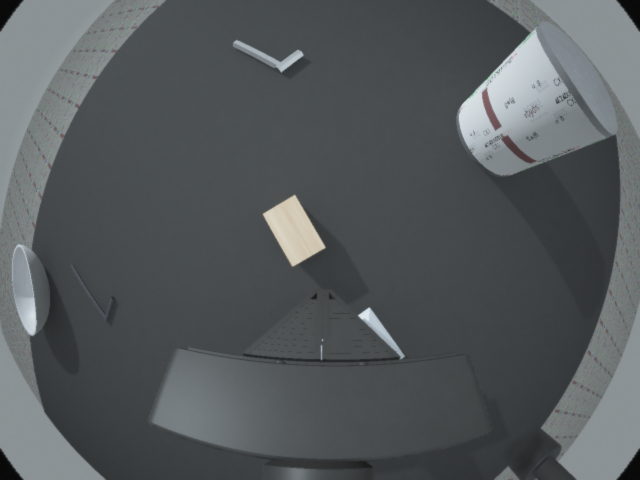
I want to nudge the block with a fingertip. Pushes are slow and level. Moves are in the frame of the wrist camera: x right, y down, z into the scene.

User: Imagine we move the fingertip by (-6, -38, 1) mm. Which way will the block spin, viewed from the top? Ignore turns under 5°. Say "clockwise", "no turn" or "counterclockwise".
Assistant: counterclockwise

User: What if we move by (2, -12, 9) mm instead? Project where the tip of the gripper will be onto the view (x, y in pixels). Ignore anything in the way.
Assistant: (325, 271)
